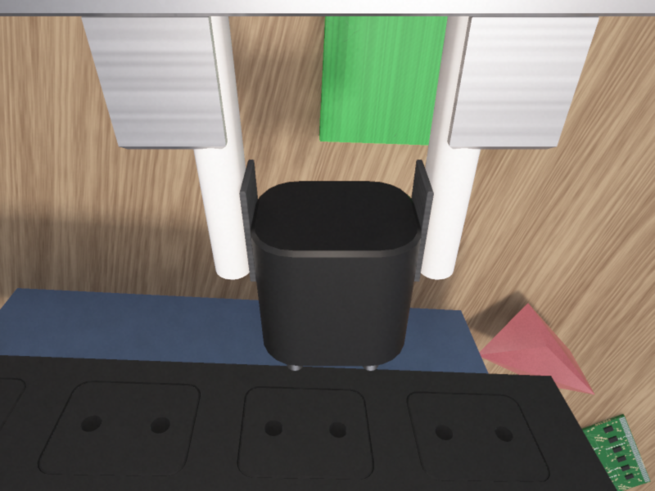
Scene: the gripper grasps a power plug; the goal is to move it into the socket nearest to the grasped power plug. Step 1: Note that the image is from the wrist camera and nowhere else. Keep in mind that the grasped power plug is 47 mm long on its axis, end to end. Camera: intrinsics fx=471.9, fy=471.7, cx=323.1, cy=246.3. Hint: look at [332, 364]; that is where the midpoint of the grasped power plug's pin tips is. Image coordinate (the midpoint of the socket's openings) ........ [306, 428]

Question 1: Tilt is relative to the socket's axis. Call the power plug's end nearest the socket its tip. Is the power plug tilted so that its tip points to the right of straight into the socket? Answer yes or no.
yes
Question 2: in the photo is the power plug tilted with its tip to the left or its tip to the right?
right
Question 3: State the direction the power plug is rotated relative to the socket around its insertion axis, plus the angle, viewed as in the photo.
clockwise, 2°
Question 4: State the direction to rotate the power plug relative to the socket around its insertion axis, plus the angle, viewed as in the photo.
counterclockwise, 2°
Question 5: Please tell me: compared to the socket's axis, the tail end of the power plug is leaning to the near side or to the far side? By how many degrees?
near side, 6 degrees
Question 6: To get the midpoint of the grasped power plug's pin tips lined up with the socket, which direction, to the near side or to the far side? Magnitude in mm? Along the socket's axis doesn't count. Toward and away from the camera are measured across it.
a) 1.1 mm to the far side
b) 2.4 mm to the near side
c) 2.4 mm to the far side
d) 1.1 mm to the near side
c
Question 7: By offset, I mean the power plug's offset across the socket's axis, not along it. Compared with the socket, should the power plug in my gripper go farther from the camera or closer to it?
It should go farther from the camera.
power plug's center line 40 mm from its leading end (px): [334, 239]
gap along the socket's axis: 30.6 mm
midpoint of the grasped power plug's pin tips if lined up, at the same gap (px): [315, 355]
